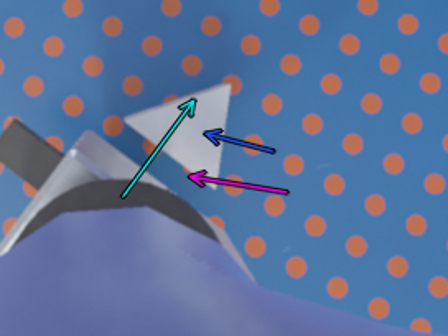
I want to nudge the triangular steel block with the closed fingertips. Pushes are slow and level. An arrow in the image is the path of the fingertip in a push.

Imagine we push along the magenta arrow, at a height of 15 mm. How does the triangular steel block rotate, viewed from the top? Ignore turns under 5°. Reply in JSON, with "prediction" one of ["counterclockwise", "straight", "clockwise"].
{"prediction": "clockwise"}
